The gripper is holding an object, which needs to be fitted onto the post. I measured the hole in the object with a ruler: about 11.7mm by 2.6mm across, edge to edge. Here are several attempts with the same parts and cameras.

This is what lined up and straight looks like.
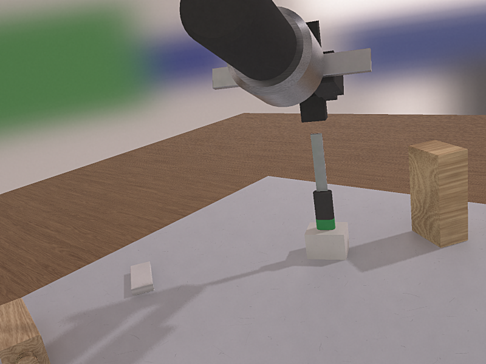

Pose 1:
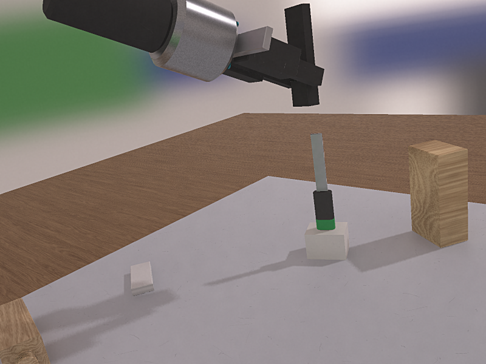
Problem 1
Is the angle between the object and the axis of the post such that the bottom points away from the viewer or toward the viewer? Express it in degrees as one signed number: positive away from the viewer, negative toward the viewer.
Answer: -5.9
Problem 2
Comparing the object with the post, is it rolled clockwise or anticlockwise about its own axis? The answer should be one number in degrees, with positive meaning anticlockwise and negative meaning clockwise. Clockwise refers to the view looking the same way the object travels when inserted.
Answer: -37.0
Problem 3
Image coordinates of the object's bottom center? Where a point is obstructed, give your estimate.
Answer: (306, 105)
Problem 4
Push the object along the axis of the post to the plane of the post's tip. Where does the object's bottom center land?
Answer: (309, 135)

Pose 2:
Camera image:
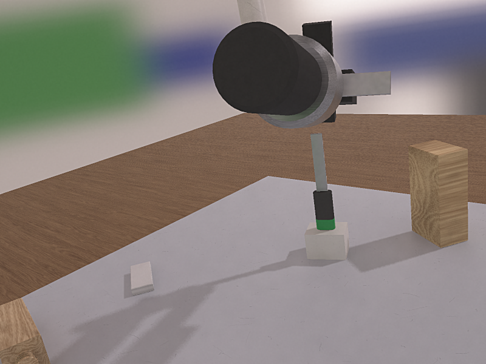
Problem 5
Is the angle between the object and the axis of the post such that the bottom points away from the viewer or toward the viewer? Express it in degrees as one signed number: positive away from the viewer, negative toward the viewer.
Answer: 8.8
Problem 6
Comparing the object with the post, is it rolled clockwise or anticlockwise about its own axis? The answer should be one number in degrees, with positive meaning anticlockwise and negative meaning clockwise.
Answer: 1.3
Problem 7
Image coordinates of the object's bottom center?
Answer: (323, 120)
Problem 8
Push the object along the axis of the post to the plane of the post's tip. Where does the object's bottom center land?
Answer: (324, 132)

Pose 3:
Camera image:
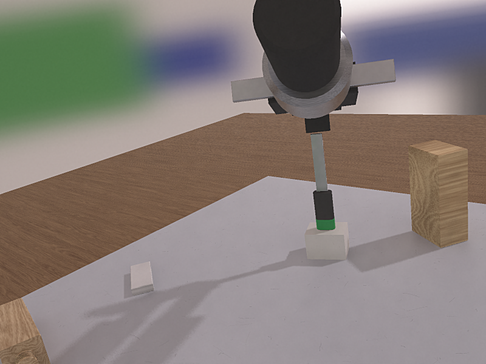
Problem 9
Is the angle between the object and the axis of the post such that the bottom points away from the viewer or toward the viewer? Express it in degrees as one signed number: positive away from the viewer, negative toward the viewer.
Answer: -0.1
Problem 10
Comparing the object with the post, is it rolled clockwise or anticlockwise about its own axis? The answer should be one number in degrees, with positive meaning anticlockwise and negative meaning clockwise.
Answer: 9.7
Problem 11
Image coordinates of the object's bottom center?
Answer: (318, 130)
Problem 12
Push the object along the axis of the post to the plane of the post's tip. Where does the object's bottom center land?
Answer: (318, 132)

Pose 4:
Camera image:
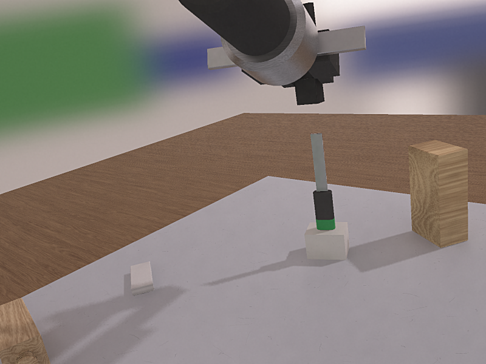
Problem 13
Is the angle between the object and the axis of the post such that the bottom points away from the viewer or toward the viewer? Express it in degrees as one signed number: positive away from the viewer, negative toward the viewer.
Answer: -2.7
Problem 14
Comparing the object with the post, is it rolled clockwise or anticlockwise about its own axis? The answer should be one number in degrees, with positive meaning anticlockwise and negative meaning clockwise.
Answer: -17.8
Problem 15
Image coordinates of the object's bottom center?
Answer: (310, 103)
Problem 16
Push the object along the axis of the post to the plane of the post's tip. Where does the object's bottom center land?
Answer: (313, 132)
